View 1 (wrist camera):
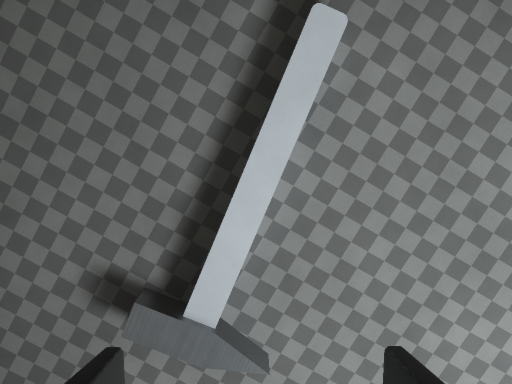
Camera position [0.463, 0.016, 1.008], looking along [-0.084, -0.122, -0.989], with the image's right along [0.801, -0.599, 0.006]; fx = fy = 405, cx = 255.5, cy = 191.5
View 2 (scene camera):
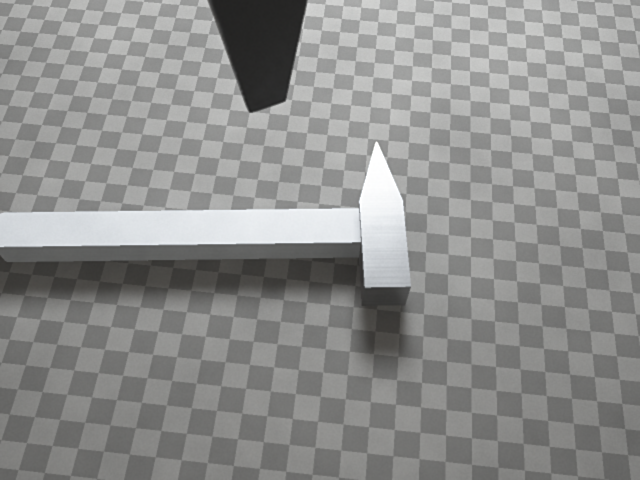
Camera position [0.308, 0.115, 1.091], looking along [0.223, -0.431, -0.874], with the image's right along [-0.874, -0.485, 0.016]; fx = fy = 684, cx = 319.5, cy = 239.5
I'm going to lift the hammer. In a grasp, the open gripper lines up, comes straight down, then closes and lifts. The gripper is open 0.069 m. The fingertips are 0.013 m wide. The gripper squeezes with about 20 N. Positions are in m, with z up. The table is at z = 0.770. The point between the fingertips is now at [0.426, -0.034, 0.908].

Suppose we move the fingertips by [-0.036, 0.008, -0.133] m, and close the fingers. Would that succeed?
Yes

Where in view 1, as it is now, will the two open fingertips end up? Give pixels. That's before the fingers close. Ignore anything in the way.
[139, 263] and [255, 263]

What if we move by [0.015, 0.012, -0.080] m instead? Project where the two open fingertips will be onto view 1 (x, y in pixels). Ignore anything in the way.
[189, 229] and [340, 228]

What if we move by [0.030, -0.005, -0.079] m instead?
[237, 240] and [389, 240]

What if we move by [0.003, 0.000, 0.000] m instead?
[133, 361] and [393, 360]

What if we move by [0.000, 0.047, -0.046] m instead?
[82, 200] and [271, 200]
